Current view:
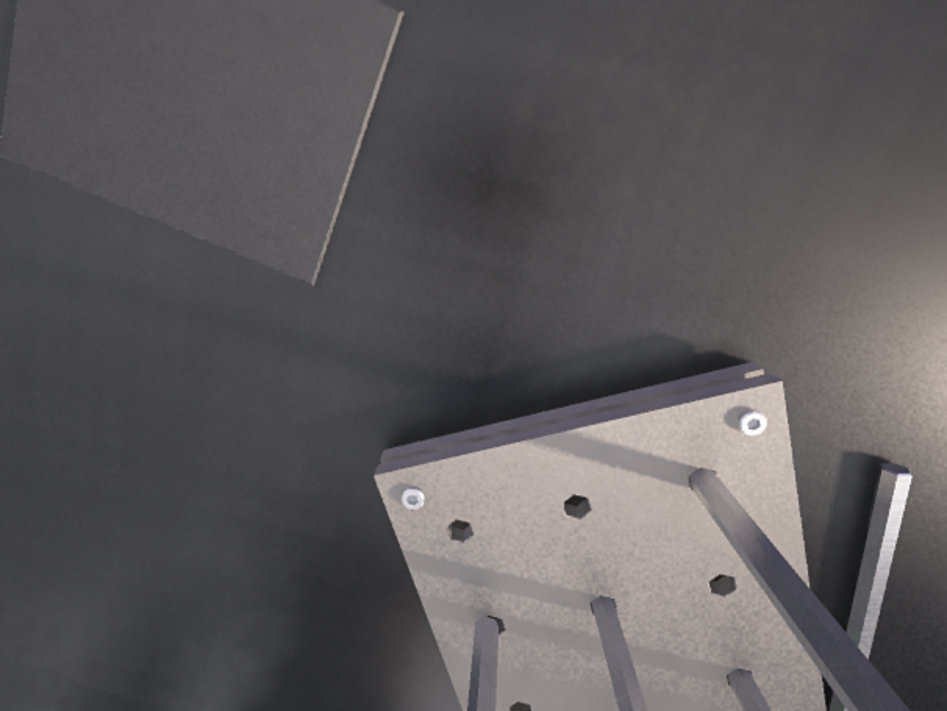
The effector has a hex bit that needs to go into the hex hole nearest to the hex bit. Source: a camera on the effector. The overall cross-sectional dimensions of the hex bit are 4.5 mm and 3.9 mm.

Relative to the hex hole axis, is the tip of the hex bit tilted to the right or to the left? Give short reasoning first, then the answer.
Tip at [487, 623]
10 mm back along its center line: [483, 677]
If it were straight, that would be at [487, 674]
The difference has a component of 3.8 px to the left
At about 6.06 px/mm, that's 3.8 / 6.06 = 0.6 mm
Its rear end leans asin(0.6 / 10) = 3° that way, so its tip points to the right
Answer: Right
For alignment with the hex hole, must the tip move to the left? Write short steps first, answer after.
Tip at [487, 623], hex hole at [492, 626]
Gap along the axis ≈ 1.2 mm
Pushed straight in, it lands at [487, 618]
Its miss has a component of 5.0 px to the left
Scale that way ≈ 5.35 px/mm
Offset = 5.0 / 5.35 = 0.9 mm
Answer: No
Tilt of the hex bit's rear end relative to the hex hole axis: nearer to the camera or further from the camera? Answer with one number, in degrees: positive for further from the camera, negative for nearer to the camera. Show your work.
Tip at [487, 623]
10 mm back along its center line: [483, 677]
If it were straight, that would be at [487, 674]
The difference has a component of 3.5 px further from the camera
At about 4.65 px/mm, that's 3.5 / 4.65 = 0.8 mm
Its rear end leans asin(0.8 / 10) = 5° that way, so its tip points nearer to the camera
Answer: 5
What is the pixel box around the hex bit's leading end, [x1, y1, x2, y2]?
[475, 615, 498, 632]
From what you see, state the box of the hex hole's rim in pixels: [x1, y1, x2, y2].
[479, 616, 504, 636]
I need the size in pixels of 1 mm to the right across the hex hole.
5.3
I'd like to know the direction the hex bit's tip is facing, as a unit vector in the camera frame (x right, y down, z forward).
[0.13, -0.35, 0.93]
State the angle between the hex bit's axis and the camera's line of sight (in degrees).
51
